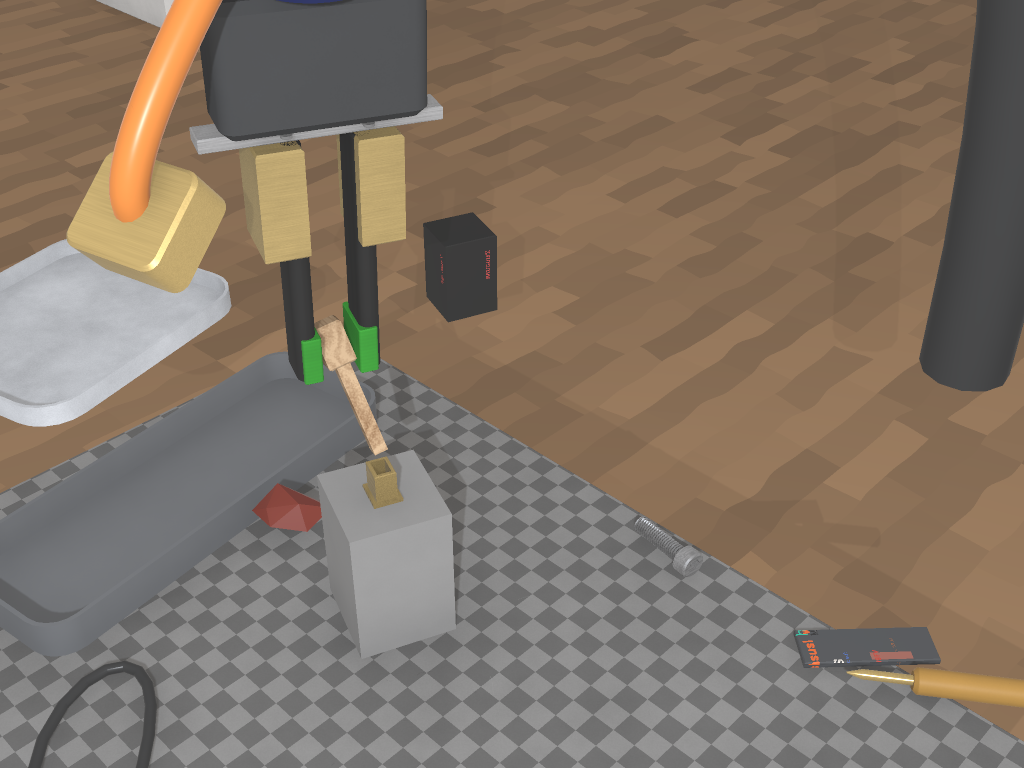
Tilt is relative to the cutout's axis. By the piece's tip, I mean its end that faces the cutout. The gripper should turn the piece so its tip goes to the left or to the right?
So the tip goes to the left.

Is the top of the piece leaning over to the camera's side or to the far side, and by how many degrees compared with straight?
To the far side, 15 degrees.

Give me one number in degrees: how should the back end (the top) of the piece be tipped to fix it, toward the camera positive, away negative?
+15°
